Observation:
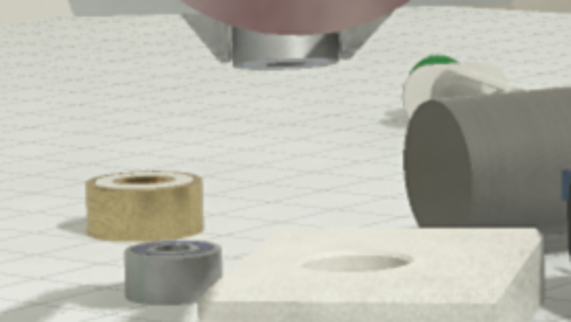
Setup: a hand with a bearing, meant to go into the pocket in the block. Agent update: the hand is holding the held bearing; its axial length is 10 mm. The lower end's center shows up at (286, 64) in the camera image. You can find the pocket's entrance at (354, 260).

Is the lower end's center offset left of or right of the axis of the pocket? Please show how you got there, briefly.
Lower end at (286, 64), pocket at (354, 260)
Gap along the axis ≈ 38.8 mm
Pushed straight in, it lands at (291, 269)
Its miss has a component of 63.2 px left
Scale that way ≈ 5.3 px/mm
Offset = 63.2 / 5.3 = 11.9 mm
Final answer: left
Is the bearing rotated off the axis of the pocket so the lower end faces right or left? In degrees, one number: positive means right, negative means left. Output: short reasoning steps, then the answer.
Lower end at (286, 64)
10 mm back along its center line: (283, 11)
If it were straight, that would be at (284, 11)
The difference has a component of 1.0 px left
At about 5.35 px/mm, that's 1.0 / 5.35 = 0.2 mm
Its rear end leans asin(0.2 / 10) = 1° that way, so its lower end points right
Final answer: 1
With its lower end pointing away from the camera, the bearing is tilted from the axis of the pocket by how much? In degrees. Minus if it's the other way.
-14
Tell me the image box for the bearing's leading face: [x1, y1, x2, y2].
[233, 57, 339, 70]
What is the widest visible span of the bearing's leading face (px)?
106 px
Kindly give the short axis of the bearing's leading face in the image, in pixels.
12 px
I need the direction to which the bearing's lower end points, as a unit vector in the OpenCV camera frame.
[0.05, 0.99, -0.16]
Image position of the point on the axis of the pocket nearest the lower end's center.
(349, 58)
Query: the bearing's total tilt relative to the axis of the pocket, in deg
14 deg
